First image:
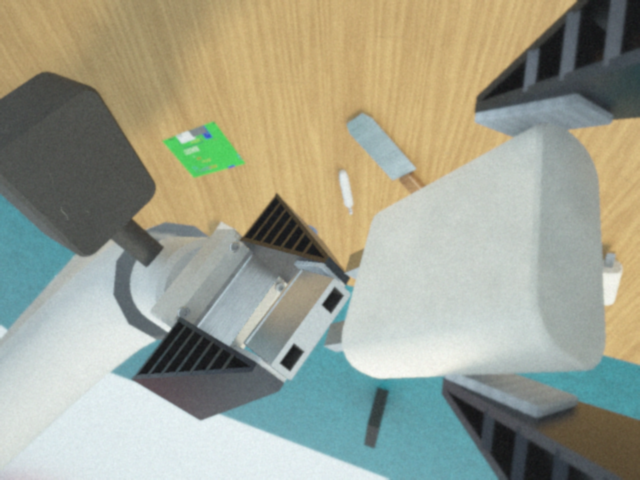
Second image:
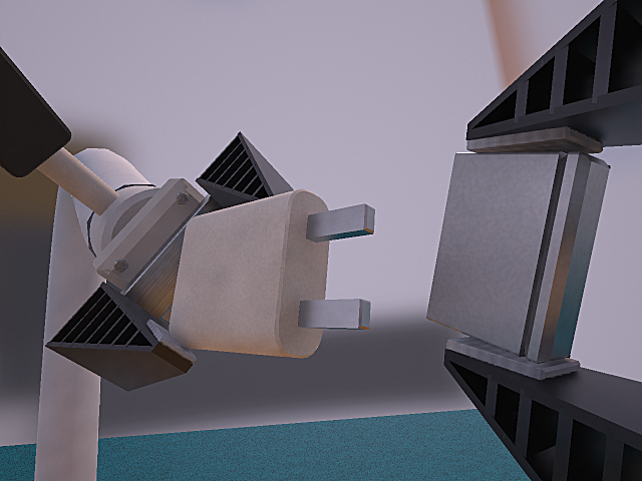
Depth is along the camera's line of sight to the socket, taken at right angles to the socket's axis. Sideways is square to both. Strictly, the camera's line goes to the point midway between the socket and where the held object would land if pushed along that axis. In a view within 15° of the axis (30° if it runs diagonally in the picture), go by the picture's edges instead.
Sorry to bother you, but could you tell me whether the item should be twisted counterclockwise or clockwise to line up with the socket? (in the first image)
Clockwise
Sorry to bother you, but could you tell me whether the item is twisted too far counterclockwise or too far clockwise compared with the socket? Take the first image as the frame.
Counterclockwise
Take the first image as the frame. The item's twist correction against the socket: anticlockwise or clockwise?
The twist correction is clockwise.
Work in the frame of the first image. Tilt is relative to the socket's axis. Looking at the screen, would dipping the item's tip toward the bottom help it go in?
No
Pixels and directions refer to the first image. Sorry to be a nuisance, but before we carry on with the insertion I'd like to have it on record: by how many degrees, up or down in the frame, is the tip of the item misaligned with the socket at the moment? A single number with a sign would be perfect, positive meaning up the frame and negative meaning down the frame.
-19.7°
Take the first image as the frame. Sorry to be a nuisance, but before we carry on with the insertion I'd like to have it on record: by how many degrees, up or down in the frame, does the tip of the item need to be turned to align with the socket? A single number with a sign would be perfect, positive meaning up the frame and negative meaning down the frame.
+19.7°
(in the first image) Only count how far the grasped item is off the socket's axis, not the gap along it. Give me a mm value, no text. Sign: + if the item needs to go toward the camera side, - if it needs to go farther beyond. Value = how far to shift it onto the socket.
-5.4
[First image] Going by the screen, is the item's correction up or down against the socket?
The correction is down on the screen.
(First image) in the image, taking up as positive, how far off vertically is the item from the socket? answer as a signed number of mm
+10.8 mm
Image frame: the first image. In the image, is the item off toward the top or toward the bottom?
Top
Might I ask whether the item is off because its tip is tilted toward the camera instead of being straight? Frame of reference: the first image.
No
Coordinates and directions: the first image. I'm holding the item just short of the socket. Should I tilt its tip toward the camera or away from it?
Toward the camera.
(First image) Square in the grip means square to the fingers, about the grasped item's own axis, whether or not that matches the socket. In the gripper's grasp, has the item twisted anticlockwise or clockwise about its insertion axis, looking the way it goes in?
Clockwise
